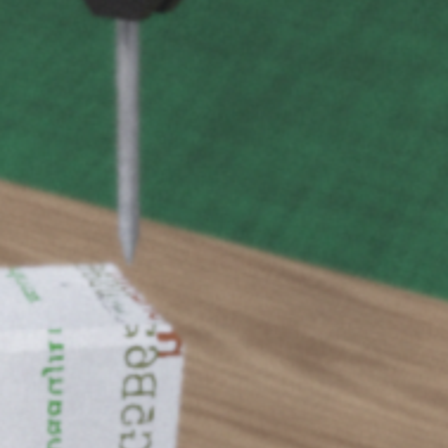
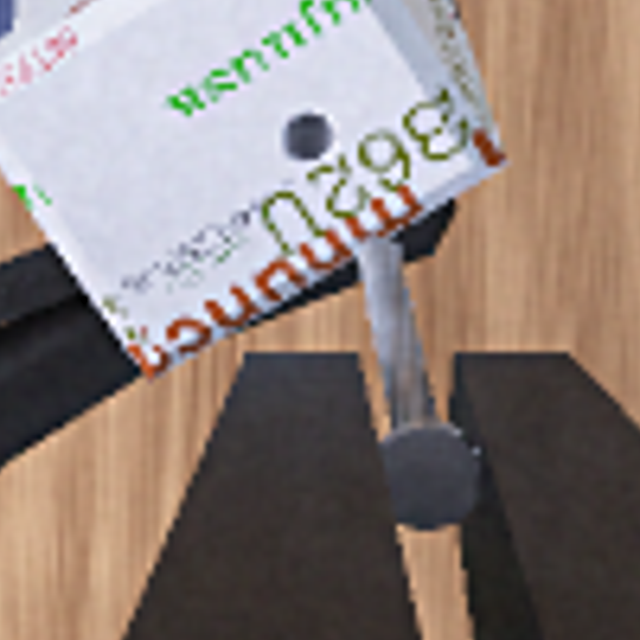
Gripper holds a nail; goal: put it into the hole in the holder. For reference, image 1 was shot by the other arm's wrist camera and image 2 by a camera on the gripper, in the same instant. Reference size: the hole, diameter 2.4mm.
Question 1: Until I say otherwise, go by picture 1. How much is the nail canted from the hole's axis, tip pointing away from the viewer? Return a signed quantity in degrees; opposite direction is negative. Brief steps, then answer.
Tip at [129, 265]
10 mm back along its center line: [128, 156]
If it were straight, that would be at [136, 156]
The difference has a component of 0.2 px away from the viewer
At about 2.27 px/mm, that's 0.2 / 2.27 = 0.1 mm
Its rear end leans asin(0.1 / 10) = 1° that way, so its tip points toward the viewer
Answer: -1
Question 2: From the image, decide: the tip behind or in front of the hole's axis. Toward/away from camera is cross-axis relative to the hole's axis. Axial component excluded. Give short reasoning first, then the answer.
Picture 1: tip at [129, 265], hole at [73, 283]
Picture 2: tip at [375, 238], hole at [310, 138]
Let g be the gap along the axis, d the offset away from picture 1's camera, and s the offset to the right in picture 1
s ≈ 5.2 mm
In picture 1 it looks 1.9 mm out along the axis: 0.95 g + 0.3 d - 0.01 s = 1.9
In picture 2 it looks 2.3 mm across the axis (right is positive): 0.99 d + 0.13 s = 2.3
Solving: g = 1.5 mm, d = 1.6 mm
Answer: behind
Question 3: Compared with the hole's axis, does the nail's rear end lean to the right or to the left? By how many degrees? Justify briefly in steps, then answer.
Tip at [129, 265]
10 mm back along its center line: [128, 156]
If it were straight, that would be at [136, 156]
The difference has a component of 7.7 px to the left
At about 11.04 px/mm, that's 7.7 / 11.04 = 0.7 mm
Its rear end leans asin(0.7 / 10) = 4° that way, so its tip points to the right
Answer: left, 4 degrees
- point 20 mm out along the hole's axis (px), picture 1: [82, 56]
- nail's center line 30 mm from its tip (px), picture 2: [419, 444]
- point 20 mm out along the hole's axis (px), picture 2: [334, 286]
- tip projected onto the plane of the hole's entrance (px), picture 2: [373, 227]
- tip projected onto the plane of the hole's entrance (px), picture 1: [128, 281]
